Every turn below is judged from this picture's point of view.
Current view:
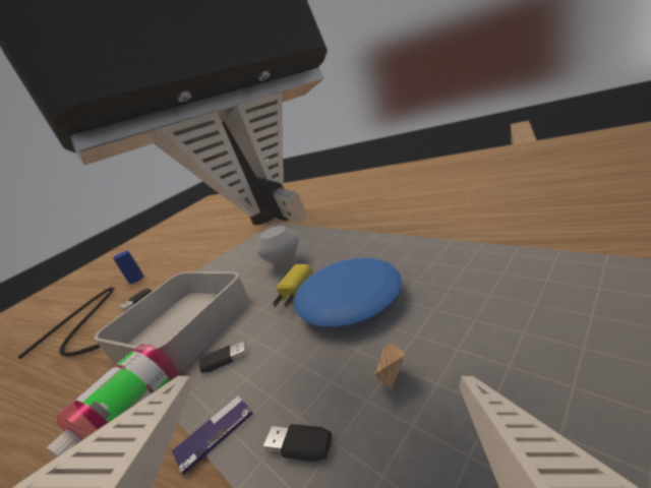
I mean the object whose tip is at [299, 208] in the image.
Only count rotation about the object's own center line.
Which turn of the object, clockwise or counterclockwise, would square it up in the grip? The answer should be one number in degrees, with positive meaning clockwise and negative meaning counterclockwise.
10
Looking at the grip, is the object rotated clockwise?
no
